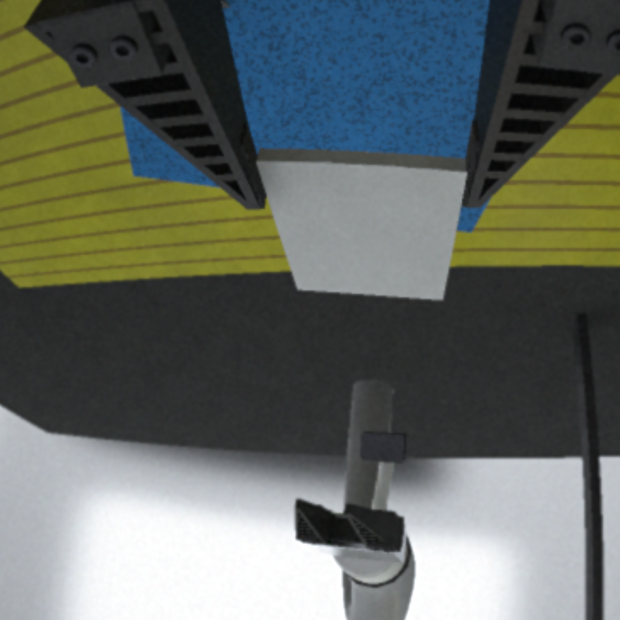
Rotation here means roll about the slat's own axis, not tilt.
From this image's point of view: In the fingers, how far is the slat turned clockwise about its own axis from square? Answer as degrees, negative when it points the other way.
+5

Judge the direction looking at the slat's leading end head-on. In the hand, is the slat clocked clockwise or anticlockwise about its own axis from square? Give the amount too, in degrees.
5 degrees anticlockwise

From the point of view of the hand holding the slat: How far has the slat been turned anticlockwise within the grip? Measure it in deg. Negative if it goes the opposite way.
-5

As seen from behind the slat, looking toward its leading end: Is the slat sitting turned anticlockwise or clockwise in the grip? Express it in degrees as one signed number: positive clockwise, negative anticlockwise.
+5
